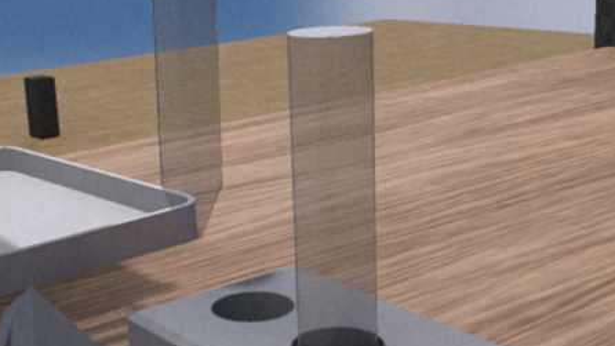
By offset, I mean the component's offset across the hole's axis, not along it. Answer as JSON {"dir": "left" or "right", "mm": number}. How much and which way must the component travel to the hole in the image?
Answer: {"dir": "right", "mm": 11.0}
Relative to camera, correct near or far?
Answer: Near
